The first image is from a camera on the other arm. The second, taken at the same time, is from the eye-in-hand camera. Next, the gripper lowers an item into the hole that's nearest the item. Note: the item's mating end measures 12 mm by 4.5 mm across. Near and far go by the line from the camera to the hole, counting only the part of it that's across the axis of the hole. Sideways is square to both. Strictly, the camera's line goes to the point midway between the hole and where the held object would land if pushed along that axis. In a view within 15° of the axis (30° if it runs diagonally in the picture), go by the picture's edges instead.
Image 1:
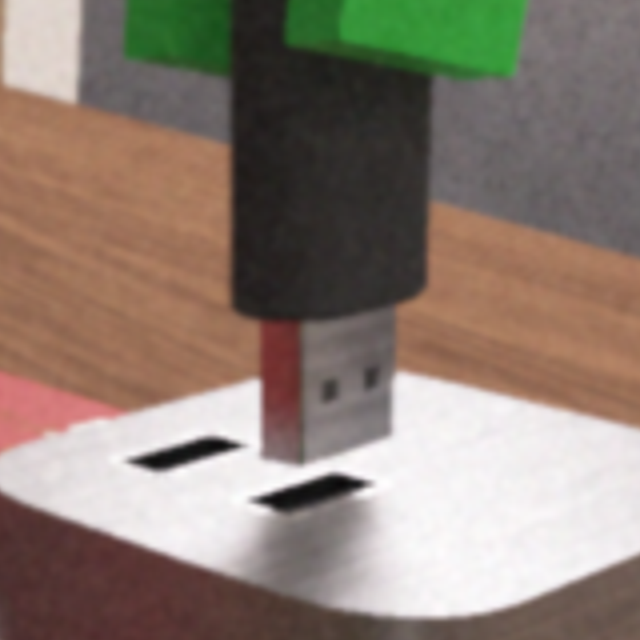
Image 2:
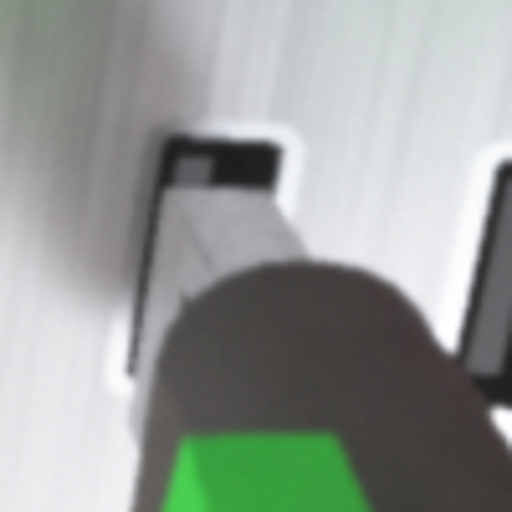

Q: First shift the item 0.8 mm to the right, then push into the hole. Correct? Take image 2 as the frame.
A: Not yet. Swing the item's tail end 5° to the left, pivoting on its tip. Then make that move, and guide it straight in.

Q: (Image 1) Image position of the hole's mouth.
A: (312, 492)

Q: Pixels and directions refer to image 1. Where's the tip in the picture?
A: (326, 449)

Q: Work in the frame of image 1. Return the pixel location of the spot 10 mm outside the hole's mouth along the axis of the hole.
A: (323, 375)

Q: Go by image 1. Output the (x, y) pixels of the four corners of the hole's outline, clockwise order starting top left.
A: (237, 500), (335, 469), (385, 484), (287, 516)

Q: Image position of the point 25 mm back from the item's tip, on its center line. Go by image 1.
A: (331, 137)

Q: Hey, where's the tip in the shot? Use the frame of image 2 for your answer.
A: (196, 310)

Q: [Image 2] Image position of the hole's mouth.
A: (202, 263)

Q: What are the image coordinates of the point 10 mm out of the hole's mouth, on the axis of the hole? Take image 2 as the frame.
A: (237, 369)

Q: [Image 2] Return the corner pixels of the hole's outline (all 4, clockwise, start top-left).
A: (163, 132), (287, 140), (240, 390), (121, 381)

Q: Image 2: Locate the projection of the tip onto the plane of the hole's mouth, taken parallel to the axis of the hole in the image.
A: (184, 272)

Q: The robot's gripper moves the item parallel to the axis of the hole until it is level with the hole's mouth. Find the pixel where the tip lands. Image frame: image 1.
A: (322, 493)
